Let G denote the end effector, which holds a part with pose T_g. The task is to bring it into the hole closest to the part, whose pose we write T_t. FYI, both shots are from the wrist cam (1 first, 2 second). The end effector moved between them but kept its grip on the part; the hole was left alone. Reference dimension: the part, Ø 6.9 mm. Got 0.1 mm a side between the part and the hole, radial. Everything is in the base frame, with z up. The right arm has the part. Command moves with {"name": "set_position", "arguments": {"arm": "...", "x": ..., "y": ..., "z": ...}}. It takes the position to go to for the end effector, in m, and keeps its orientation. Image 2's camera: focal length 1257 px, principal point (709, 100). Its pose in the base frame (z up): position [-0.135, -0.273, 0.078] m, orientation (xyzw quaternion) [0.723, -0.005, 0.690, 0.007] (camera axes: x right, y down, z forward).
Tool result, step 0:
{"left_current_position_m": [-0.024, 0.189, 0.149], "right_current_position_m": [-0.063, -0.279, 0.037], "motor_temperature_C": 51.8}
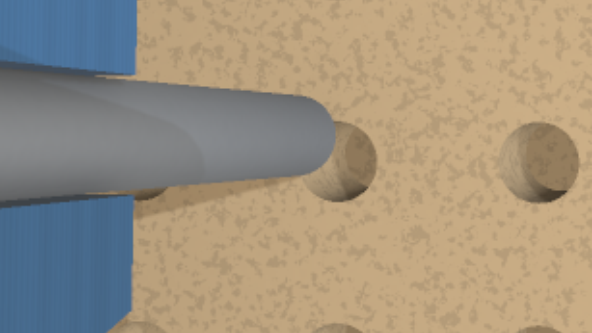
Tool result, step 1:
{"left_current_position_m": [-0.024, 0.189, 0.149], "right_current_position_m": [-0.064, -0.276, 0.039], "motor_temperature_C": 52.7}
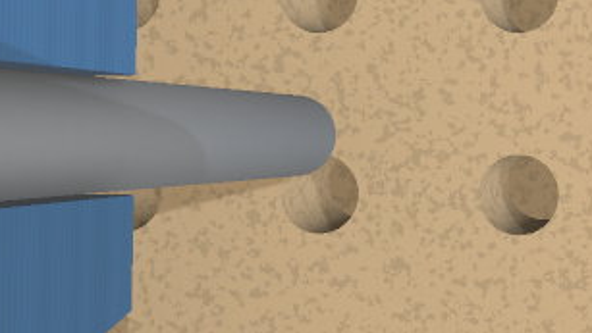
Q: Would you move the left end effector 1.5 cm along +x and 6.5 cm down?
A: {"name": "set_position", "arguments": {"arm": "left", "x": -0.009, "y": 0.189, "z": 0.084}}
